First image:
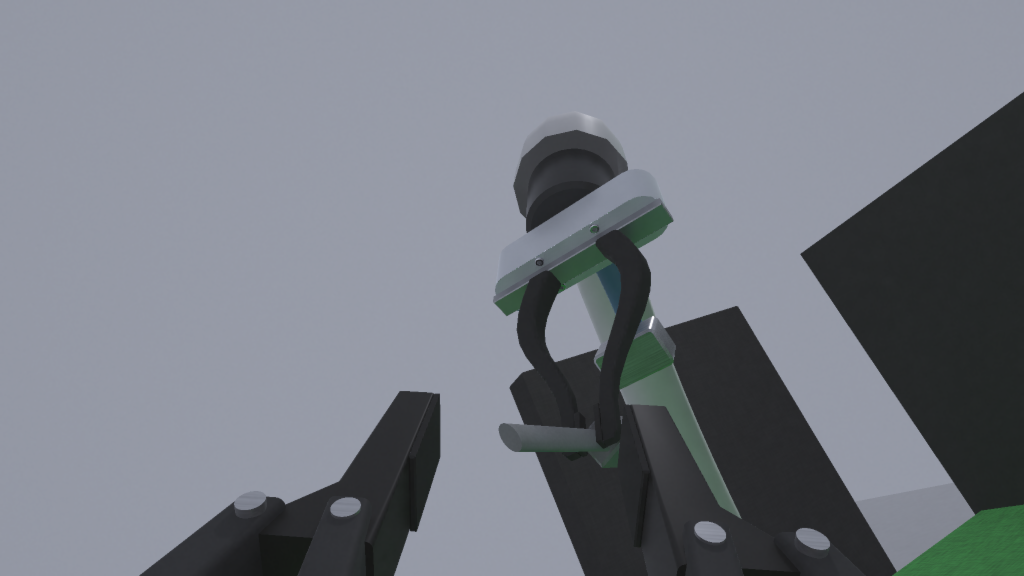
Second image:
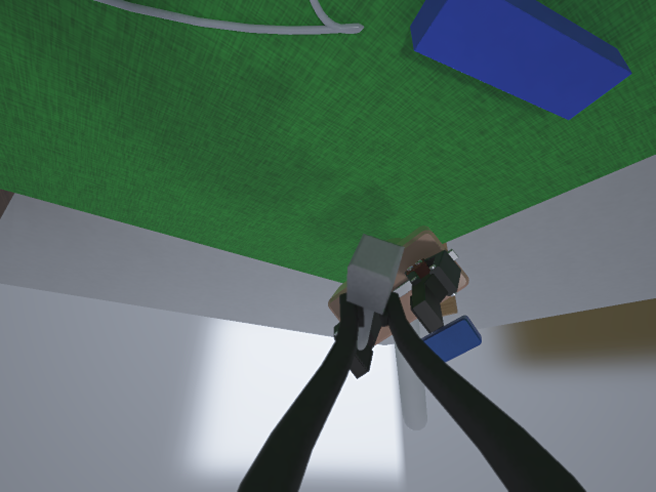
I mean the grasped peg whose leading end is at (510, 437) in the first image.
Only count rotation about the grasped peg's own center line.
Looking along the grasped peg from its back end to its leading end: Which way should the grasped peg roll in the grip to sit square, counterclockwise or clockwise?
counterclockwise

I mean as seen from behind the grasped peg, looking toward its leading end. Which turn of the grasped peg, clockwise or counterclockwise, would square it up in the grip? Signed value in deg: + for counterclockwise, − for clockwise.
+25

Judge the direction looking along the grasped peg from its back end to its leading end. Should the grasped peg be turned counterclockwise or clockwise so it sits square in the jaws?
counterclockwise

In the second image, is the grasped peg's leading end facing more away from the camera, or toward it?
away

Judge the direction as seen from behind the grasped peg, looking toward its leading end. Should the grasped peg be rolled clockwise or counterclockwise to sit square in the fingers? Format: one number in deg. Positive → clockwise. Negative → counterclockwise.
-25
